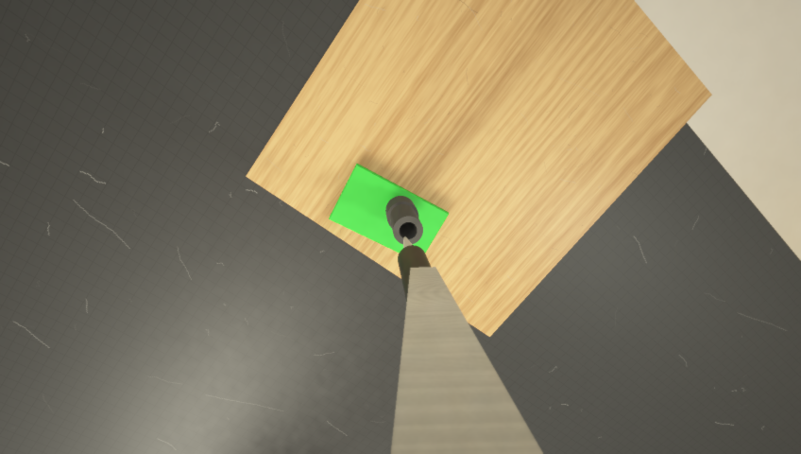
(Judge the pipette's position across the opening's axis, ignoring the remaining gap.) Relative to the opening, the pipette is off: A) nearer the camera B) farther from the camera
B

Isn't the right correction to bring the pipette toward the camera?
Yes

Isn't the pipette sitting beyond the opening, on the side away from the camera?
Yes

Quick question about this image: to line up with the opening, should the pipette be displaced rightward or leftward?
It should be displaced rightward.

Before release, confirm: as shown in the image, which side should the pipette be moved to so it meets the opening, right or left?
Right

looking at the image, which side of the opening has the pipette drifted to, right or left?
left
